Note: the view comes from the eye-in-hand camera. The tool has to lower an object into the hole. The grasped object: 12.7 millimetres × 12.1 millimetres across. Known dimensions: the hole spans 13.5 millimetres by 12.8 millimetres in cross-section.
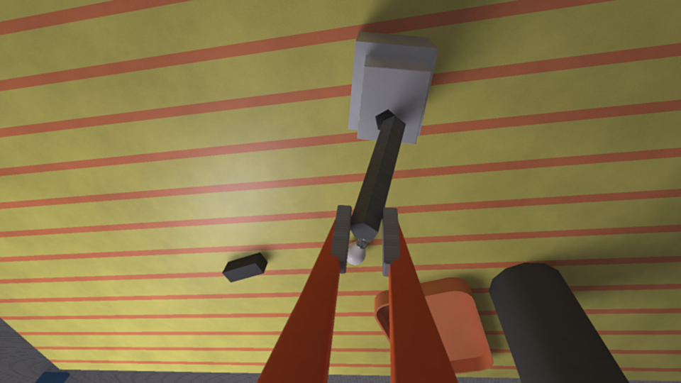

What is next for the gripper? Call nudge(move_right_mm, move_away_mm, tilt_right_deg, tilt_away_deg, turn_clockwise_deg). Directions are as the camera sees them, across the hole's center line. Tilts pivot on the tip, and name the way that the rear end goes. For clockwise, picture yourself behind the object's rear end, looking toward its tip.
nudge(-4.1, -1.2, 14, -14, 4)

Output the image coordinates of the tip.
(394, 125)

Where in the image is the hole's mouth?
(386, 121)

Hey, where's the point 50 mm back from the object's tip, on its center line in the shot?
(374, 192)

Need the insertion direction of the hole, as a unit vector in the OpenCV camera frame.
[0.09, -0.55, 0.83]

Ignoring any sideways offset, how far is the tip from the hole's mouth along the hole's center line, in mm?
5.3 mm

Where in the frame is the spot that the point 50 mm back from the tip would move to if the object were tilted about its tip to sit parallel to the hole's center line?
(400, 169)

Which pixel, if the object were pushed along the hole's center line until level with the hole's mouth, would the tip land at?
(393, 122)

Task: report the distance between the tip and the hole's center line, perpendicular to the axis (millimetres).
4.3 mm
